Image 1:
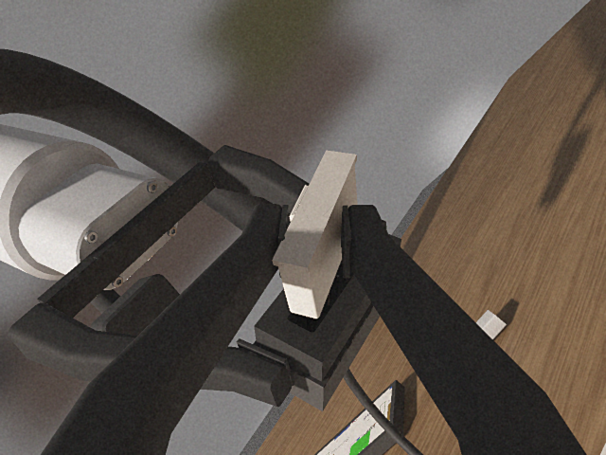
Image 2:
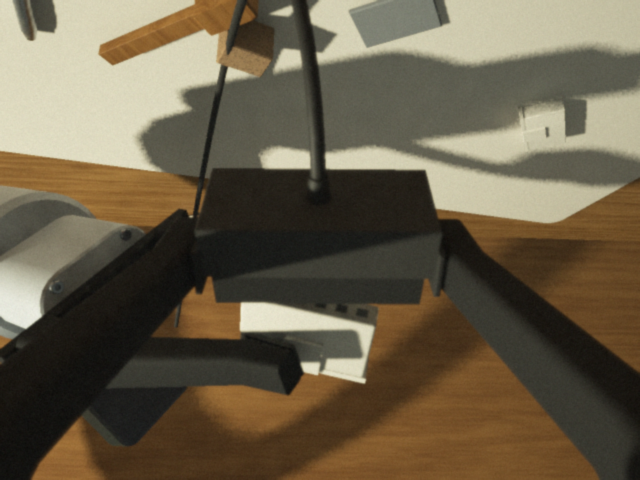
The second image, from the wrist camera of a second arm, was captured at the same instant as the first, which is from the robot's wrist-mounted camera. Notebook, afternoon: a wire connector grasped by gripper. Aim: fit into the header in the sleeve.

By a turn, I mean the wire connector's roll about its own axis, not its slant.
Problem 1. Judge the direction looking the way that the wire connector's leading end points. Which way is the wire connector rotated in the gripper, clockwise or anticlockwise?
Clockwise

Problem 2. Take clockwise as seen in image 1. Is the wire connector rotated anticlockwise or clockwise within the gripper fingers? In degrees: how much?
19° clockwise

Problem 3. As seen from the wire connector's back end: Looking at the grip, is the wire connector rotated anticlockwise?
No
